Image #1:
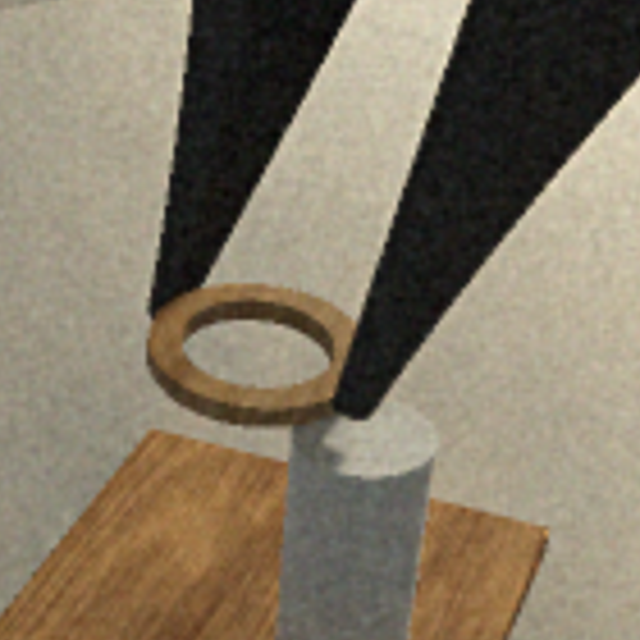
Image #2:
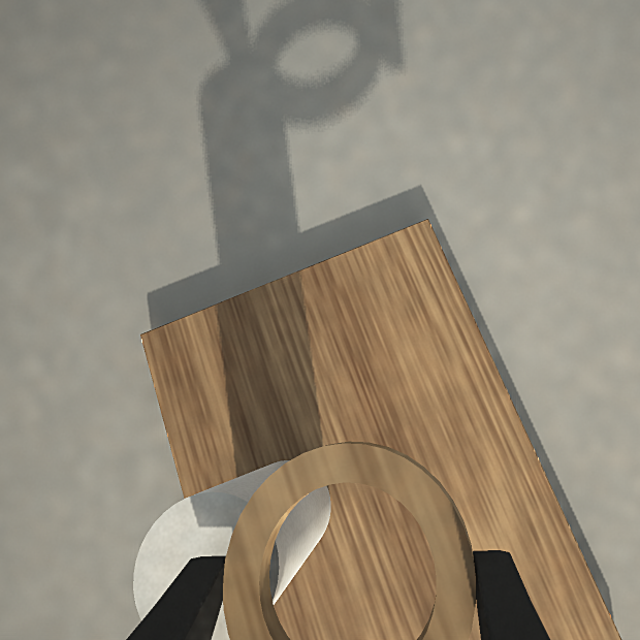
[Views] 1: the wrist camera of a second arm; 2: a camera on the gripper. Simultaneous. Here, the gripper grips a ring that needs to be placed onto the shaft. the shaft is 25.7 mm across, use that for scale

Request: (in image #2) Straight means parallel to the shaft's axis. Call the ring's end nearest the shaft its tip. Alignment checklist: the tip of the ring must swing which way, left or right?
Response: left
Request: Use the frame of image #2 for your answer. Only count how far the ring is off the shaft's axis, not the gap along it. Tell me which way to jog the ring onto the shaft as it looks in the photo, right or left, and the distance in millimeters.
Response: Left, 26.2 millimeters
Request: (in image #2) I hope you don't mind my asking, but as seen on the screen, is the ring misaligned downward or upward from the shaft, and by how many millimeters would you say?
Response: Upward, 1.2 mm
